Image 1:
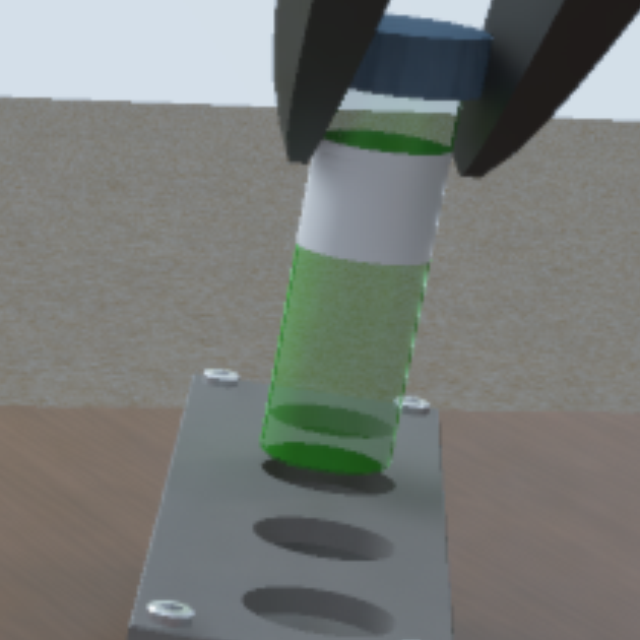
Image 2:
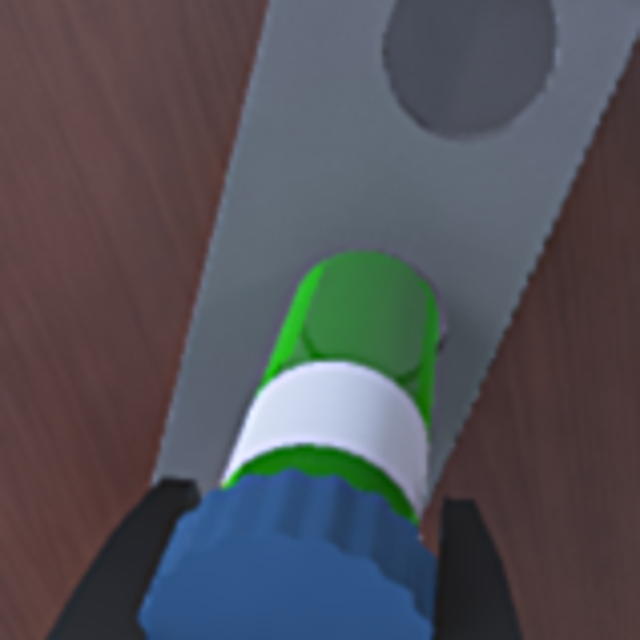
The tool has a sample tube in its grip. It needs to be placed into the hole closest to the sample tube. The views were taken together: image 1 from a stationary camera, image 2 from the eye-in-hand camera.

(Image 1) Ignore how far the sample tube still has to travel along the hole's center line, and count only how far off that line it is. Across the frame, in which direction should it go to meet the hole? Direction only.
right

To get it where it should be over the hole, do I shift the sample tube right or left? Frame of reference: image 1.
right

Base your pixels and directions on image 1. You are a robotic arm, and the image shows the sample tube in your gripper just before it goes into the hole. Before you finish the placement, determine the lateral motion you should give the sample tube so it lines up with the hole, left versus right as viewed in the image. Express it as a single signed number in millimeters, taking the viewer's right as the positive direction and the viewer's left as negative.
+1 mm

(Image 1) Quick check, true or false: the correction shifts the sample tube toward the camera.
True
